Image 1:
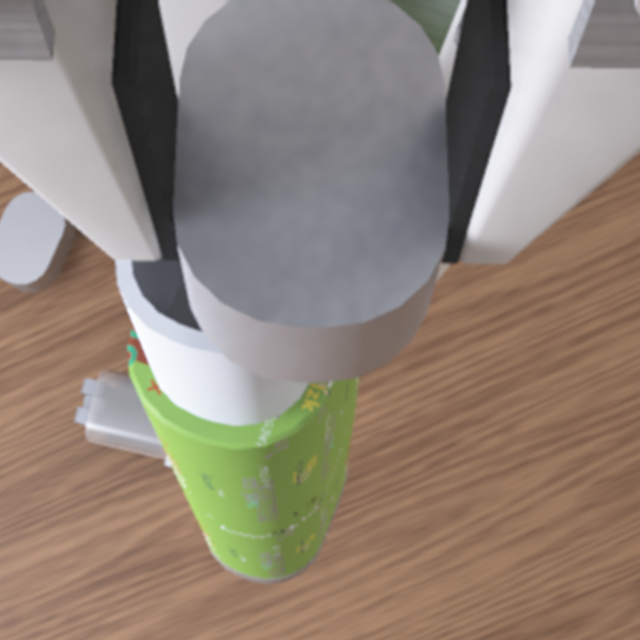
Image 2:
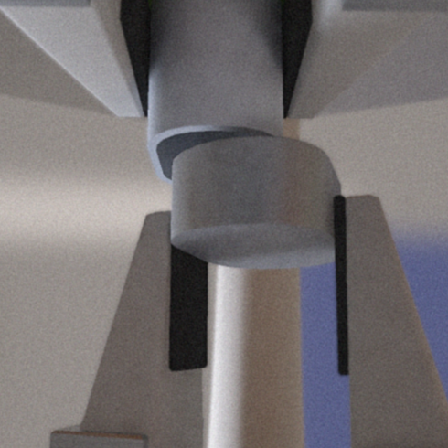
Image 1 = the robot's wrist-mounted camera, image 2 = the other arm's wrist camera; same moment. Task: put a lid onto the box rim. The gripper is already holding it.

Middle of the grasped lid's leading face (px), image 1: [310, 220]
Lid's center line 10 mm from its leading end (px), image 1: [311, 165]
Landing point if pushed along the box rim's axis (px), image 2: [261, 163]
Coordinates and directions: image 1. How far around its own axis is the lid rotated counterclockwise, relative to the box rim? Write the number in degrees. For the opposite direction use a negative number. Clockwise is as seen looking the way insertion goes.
20
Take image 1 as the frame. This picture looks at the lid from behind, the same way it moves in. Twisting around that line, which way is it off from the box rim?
Counterclockwise.
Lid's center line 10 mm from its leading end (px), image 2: [262, 233]
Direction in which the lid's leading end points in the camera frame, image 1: [-0.03, 0.28, 0.96]
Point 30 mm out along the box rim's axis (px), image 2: [214, 332]
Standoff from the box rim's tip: 2.7 mm
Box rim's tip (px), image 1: [240, 209]
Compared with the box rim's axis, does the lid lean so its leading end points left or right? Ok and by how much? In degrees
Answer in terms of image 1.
Left, 1°
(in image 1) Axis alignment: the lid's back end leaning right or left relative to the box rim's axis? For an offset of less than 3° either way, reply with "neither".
neither
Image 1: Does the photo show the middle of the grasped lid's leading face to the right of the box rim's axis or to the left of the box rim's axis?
Right
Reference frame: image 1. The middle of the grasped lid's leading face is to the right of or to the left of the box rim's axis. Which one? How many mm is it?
Right, 7.6 mm
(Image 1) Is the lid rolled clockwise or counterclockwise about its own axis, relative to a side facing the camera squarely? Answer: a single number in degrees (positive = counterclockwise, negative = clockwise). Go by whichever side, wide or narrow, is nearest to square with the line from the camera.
1
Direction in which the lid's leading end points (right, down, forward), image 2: [0.00, -0.98, 0.18]
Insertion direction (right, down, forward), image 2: [0.00, -0.99, 0.15]
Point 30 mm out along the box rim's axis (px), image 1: [217, 18]
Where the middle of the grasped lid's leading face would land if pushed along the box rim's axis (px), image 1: [310, 233]
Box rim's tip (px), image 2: [215, 163]
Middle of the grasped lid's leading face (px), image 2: [261, 178]
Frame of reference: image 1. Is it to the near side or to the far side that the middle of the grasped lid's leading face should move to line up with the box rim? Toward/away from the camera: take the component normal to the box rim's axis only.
Far side
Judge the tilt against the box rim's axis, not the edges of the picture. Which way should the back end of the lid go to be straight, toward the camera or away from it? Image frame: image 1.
Toward the camera, by 2°.
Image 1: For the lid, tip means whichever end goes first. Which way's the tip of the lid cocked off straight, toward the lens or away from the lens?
Toward
